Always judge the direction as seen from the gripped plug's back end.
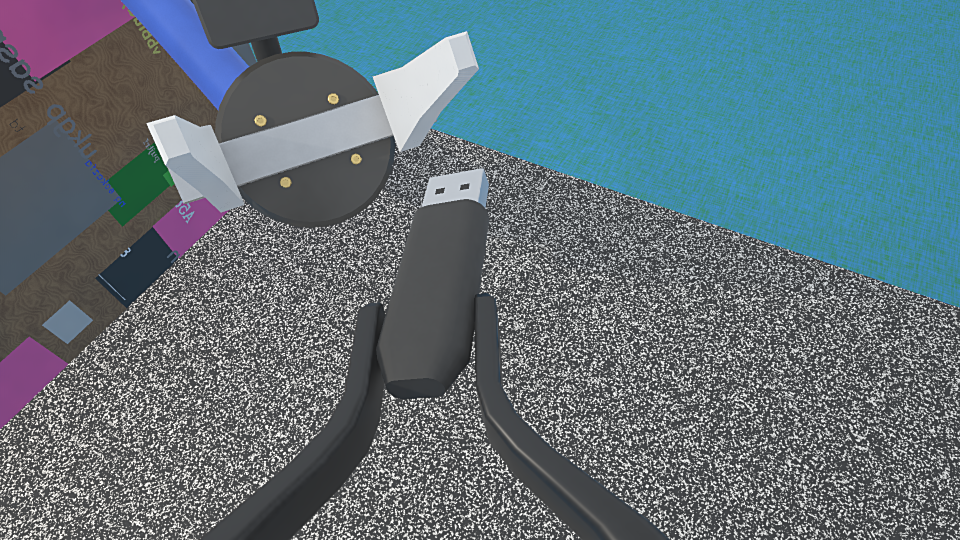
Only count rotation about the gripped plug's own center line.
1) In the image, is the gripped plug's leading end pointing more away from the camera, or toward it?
away
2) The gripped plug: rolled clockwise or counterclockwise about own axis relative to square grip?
counterclockwise
